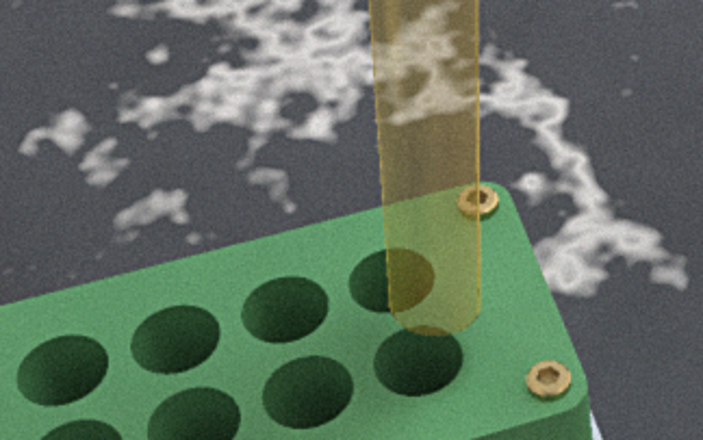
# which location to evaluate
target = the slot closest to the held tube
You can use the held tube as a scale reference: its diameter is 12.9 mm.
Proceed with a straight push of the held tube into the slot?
Not yet. Swing the held tube's rear end 10° left and 12° to the near side, pivoting on its tip. Shift the held tube 4.3 mm left and 0.8 mm to the near side. Then guide it straight in.

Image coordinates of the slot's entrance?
(418, 360)

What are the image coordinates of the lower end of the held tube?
(435, 311)

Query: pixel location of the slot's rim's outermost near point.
(427, 394)

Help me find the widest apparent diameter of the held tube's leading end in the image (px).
81 px

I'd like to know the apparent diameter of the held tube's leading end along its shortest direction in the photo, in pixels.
48 px

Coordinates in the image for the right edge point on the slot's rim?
(462, 349)

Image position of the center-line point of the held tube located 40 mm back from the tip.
(425, 43)

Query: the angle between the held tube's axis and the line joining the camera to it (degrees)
54°

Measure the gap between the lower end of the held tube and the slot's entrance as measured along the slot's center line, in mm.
8.7 mm

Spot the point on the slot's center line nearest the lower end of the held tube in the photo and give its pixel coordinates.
(407, 322)

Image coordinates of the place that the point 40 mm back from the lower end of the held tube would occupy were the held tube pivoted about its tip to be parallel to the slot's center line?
(379, 88)

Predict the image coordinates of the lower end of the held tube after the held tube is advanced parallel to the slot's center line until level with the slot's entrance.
(445, 349)
